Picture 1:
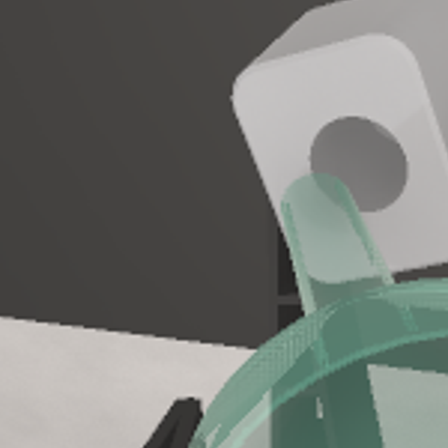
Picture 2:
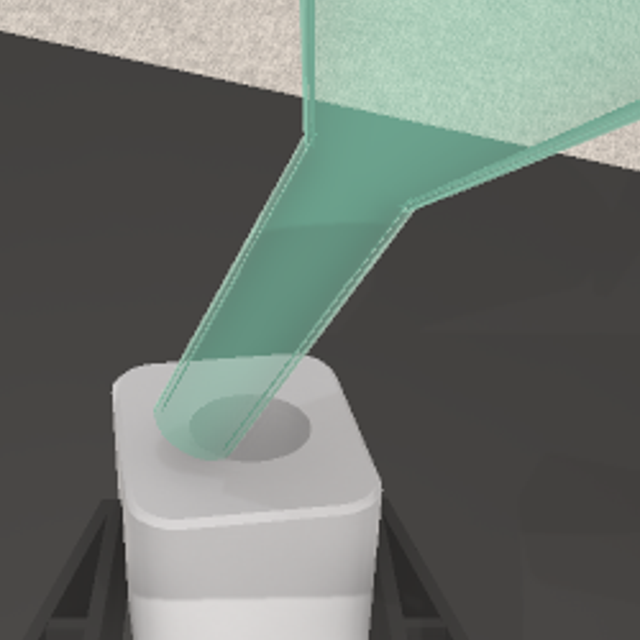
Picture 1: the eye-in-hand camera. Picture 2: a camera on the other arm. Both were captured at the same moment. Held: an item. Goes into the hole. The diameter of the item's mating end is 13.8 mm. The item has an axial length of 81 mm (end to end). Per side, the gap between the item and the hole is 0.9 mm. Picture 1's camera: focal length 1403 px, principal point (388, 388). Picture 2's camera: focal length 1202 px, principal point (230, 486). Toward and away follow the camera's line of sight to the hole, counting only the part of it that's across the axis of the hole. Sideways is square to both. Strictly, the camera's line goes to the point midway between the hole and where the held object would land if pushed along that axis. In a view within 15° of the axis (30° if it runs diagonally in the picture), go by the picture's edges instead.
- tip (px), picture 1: (316, 205)
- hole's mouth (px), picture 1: (358, 165)
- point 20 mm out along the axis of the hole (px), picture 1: (315, 221)
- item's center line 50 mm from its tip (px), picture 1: (380, 382)
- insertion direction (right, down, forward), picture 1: [0.28, -0.52, 0.81]
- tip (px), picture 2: (194, 427)
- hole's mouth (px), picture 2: (249, 426)
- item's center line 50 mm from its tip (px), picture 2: (419, 80)
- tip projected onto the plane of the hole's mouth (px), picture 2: (195, 448)
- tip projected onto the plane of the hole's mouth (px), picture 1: (322, 197)

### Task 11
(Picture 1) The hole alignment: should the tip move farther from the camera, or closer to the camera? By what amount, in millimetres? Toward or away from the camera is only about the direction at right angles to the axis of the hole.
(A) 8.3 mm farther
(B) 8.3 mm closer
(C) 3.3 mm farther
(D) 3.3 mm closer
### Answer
B

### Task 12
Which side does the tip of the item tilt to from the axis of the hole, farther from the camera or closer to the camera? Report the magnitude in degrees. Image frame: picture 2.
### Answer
farther, 7°
